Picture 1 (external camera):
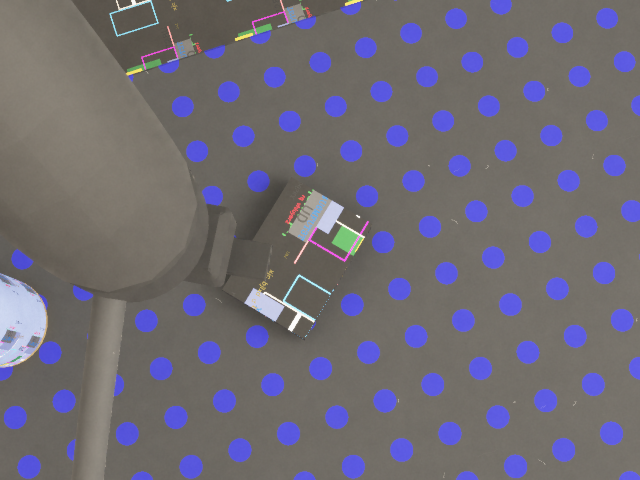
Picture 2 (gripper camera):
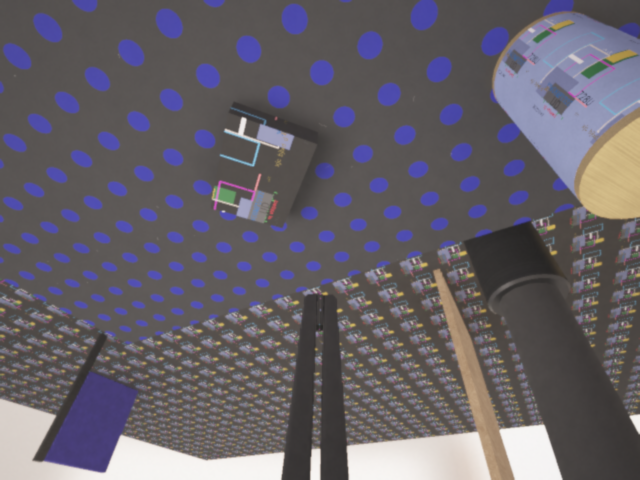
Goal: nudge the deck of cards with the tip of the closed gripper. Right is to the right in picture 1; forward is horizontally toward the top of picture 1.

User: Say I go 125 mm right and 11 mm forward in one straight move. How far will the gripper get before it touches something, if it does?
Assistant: All the way
